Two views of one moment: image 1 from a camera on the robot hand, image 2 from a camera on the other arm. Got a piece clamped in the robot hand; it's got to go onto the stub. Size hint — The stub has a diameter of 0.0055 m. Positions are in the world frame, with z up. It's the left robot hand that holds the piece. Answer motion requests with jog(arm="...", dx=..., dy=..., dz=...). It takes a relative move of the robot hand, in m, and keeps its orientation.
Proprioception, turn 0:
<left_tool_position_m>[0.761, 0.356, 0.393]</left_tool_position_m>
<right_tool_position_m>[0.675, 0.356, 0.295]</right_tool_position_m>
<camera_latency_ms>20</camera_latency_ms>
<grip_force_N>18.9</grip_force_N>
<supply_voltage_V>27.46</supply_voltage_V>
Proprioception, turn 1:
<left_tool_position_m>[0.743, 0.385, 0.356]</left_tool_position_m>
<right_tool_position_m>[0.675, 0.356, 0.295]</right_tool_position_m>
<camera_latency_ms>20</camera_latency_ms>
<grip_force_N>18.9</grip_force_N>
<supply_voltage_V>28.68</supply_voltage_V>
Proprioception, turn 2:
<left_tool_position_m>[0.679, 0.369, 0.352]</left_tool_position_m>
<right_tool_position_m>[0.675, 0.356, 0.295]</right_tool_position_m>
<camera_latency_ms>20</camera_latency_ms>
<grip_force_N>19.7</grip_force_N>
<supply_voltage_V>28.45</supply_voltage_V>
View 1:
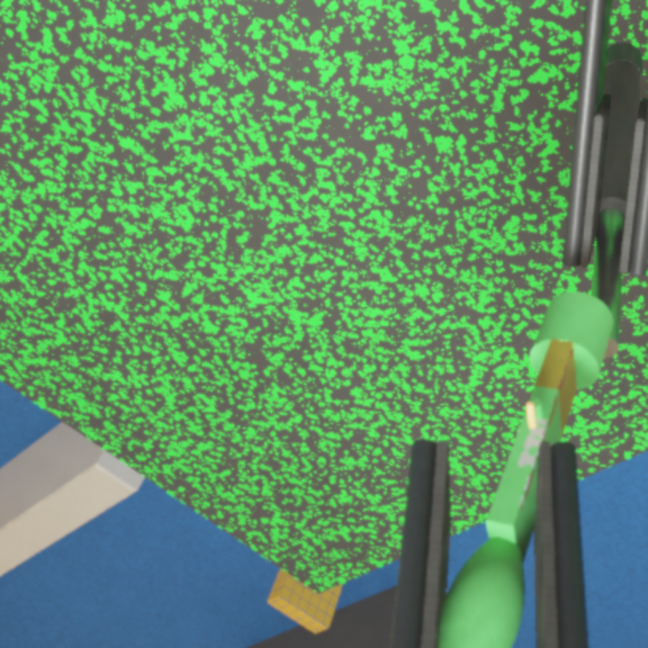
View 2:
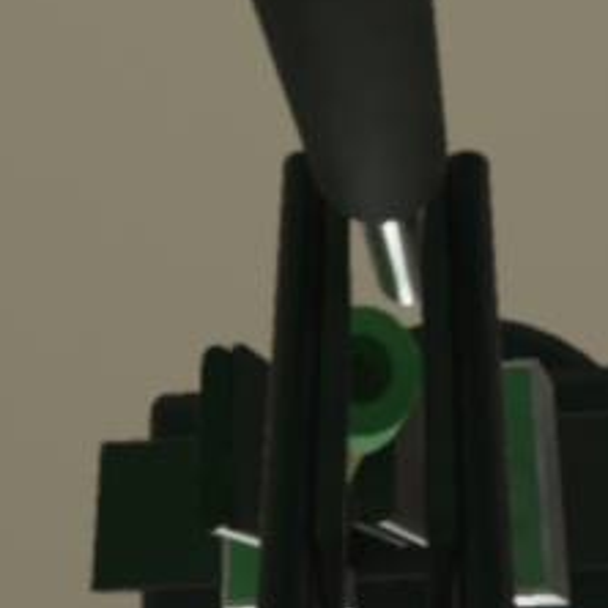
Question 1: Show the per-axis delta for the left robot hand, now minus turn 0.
[-0.082, 0.013, -0.041]
